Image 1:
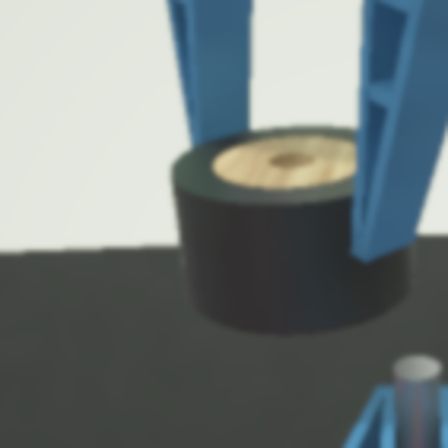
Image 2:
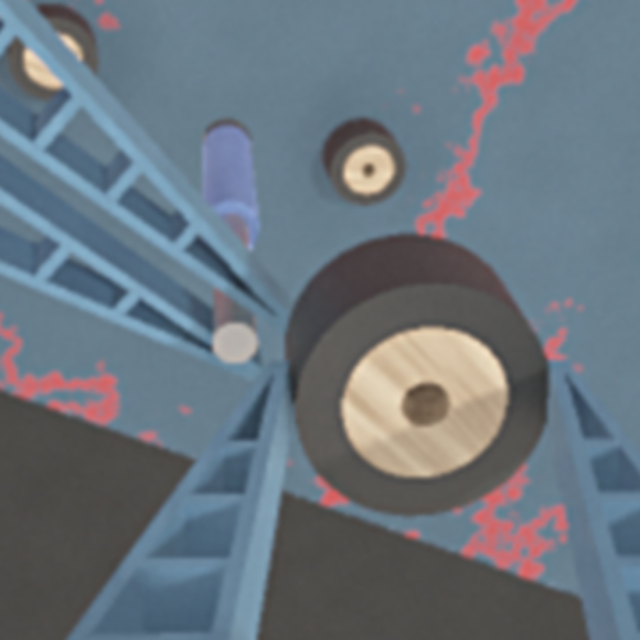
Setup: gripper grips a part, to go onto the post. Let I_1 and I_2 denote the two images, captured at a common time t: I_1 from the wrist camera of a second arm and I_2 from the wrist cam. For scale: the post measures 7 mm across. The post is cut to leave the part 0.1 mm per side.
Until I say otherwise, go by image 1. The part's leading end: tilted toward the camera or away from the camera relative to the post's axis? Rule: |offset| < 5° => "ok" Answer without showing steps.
ok
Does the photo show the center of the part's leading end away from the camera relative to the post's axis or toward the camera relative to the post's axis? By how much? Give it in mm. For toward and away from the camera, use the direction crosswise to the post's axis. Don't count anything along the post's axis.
19.2 mm away
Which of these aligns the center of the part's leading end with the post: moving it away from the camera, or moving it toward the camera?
Toward
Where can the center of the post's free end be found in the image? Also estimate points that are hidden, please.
[416, 367]
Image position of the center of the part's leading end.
[301, 284]
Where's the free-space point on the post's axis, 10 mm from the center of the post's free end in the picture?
[415, 308]
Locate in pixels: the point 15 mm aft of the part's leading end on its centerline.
[294, 197]
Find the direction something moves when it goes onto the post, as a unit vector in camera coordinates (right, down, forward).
[0.01, 0.87, 0.50]
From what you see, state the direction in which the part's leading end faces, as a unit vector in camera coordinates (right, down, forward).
[0.03, 0.88, 0.48]
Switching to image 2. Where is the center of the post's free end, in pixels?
[234, 343]
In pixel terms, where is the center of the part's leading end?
[401, 342]
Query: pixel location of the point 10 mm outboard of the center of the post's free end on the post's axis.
[236, 371]
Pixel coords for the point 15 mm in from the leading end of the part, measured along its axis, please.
[418, 385]
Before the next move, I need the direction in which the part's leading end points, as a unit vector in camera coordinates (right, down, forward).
[-0.16, -0.38, 0.91]
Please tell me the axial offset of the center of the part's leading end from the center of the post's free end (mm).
5.2
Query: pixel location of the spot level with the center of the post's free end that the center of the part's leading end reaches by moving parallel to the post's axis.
[397, 329]
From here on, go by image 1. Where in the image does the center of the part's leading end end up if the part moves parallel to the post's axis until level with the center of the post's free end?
[303, 313]
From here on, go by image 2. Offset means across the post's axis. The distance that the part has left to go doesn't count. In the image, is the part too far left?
No
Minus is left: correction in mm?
-25.6 mm
